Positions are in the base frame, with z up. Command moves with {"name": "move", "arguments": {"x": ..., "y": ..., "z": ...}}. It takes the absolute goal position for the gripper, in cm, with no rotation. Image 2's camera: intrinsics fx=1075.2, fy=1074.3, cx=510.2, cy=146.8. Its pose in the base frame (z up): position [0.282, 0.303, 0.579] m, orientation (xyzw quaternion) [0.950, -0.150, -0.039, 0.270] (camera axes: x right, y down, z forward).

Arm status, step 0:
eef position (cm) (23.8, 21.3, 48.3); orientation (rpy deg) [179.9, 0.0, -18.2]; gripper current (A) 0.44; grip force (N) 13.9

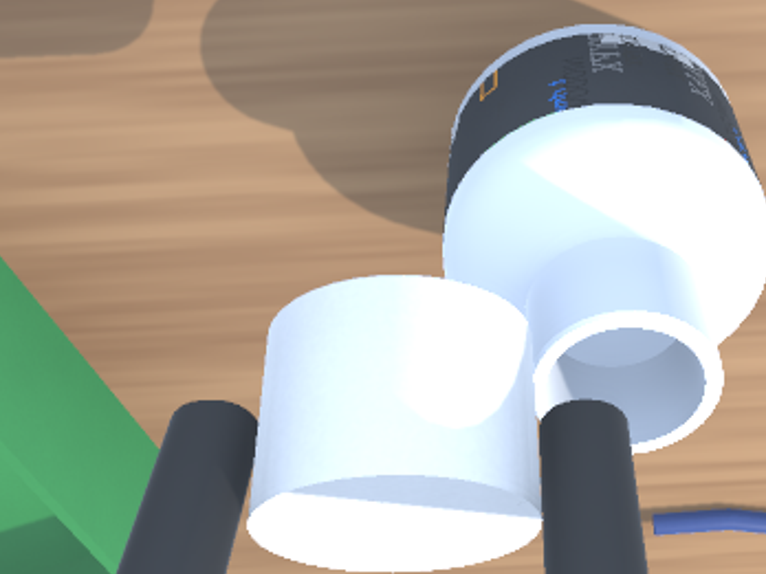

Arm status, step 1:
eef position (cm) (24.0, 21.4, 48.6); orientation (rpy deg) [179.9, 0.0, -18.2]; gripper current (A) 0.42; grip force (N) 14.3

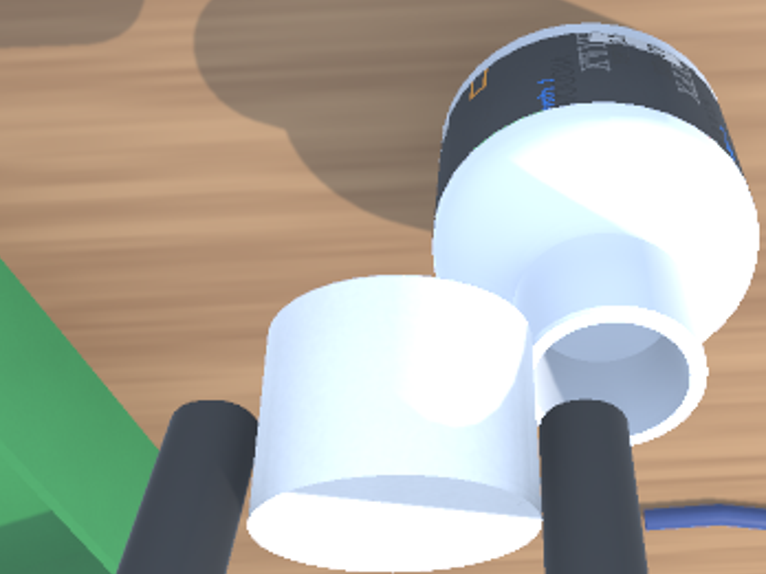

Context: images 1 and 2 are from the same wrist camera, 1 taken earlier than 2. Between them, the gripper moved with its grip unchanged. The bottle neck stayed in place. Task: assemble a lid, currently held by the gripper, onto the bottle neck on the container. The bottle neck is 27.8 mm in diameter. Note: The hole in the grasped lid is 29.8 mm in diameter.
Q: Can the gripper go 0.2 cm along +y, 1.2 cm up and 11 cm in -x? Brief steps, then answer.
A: Now at (24.0, 21.4, 48.6)
Move by (-11.0, 0.2, 1.2)
x: 24.0 - 11.0 = 13.0
y: 21.4 + 0.2 = 21.6
z: 48.6 + 1.2 = 49.8
Answer: {"name": "move", "arguments": {"x": 13.0, "y": 21.6, "z": 49.8}}

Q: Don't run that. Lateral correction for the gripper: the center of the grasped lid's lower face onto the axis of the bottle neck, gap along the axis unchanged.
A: {"name": "move", "arguments": {"x": 26.2, "y": 19.0, "z": 48.6}}
